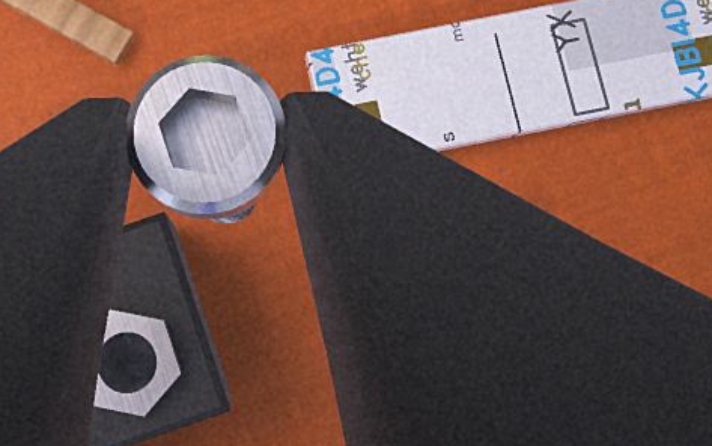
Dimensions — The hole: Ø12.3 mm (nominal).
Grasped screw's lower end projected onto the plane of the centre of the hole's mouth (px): (226, 206)
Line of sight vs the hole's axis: 7.5 deg
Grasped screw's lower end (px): (226, 191)
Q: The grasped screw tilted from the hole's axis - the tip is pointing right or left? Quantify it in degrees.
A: Right, 2.8 deg
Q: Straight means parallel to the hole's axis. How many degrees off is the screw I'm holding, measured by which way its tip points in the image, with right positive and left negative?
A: 2.8°
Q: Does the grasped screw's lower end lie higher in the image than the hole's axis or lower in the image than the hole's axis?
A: Higher
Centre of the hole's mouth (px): (126, 362)
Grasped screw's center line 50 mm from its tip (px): (209, 144)
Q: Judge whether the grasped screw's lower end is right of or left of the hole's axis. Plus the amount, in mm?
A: Right, 20.4 mm
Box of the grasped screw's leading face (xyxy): [195, 160, 258, 223]
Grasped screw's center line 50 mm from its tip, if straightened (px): (228, 144)
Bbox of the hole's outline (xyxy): [97, 332, 156, 393]
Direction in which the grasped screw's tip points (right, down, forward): [0.07, 0.16, 0.99]
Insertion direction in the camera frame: [0.02, 0.16, 0.99]
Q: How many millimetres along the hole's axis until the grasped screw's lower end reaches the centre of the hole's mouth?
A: Unclear from nearly end-on: about 15 to 34 mm. A look from the side would help.
